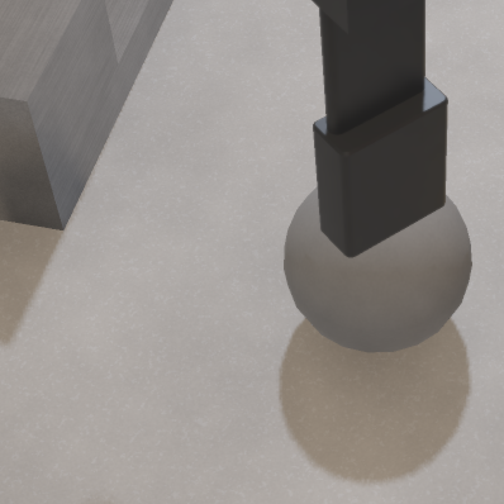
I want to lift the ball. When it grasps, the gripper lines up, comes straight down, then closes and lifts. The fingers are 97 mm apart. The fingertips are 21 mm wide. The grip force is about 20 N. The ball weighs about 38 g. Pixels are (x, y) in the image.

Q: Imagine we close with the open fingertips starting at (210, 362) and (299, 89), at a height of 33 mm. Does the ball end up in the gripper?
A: No.
